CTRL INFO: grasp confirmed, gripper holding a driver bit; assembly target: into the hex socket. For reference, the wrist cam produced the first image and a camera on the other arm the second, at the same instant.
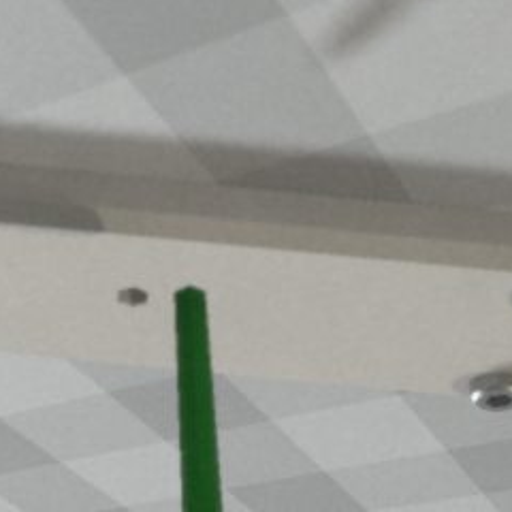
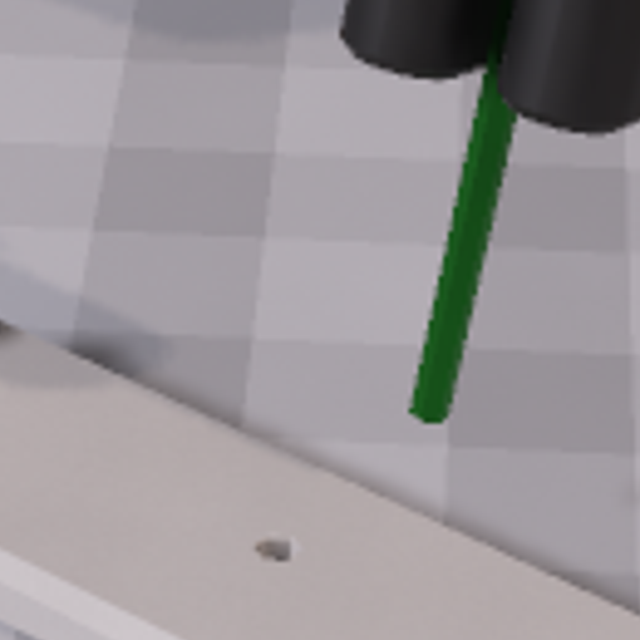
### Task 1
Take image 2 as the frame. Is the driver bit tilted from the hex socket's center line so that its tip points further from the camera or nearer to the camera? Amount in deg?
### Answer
12 degrees nearer
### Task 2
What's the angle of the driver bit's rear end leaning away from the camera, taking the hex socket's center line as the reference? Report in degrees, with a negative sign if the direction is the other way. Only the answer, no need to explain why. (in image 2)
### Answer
12
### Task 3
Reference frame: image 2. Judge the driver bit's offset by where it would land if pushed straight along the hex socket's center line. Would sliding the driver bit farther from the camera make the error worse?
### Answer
Yes
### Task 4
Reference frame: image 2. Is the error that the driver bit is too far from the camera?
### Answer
Yes
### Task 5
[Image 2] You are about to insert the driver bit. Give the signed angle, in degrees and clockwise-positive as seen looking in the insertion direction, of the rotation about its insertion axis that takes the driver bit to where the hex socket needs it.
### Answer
+9°
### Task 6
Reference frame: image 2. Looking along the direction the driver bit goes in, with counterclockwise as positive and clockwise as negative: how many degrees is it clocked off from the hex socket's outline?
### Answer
9°
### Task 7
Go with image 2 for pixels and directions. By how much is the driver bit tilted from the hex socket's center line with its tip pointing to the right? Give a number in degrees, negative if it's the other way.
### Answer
-9
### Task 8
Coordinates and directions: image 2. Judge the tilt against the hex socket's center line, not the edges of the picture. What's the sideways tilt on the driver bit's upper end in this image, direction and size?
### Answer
Right, 9°
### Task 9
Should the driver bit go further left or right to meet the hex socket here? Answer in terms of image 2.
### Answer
left
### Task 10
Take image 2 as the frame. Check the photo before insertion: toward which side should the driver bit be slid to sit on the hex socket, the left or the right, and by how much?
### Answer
The left, 12.4 mm
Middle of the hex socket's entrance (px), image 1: (133, 297)
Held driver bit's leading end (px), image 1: (190, 297)
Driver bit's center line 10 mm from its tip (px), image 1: (195, 393)
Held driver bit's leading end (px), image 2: (428, 417)
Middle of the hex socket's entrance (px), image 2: (277, 547)
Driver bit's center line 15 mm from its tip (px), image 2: (466, 245)
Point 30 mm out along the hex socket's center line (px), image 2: (284, 225)
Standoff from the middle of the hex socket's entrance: 7.5 mm
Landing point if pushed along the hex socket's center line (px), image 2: (423, 492)
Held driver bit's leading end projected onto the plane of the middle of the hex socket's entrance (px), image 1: (189, 225)
